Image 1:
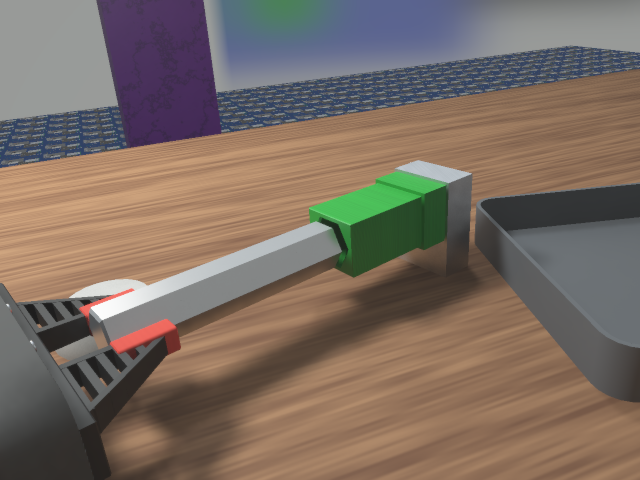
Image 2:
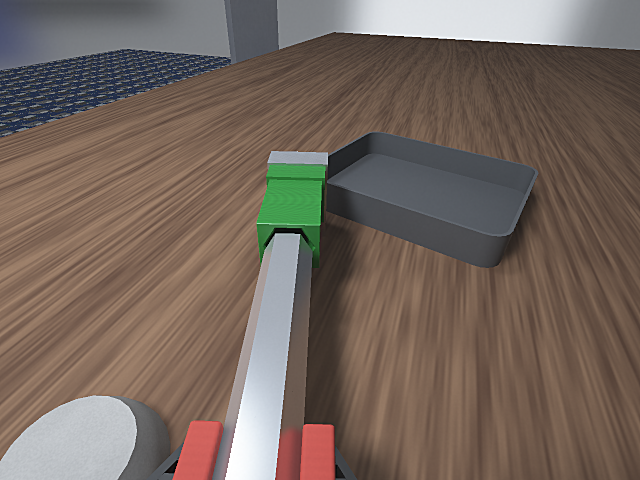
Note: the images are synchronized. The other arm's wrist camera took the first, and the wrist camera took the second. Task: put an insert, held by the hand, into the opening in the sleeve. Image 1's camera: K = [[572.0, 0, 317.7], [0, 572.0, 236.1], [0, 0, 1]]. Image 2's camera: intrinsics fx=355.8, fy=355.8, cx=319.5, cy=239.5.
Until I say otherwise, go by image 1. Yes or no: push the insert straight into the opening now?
Yes. It's lined up and straight, so guide it straight in.
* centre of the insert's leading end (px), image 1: (327, 243)
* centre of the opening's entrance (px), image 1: (330, 242)
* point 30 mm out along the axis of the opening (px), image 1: (283, 261)
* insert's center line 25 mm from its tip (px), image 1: (288, 259)
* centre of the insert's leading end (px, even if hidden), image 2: (288, 249)
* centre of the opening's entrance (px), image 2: (289, 246)
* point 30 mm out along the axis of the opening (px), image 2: (283, 284)
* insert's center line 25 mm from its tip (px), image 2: (284, 280)
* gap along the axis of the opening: 2 mm
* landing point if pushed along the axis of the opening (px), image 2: (289, 247)
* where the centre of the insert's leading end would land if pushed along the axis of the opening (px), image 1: (330, 242)
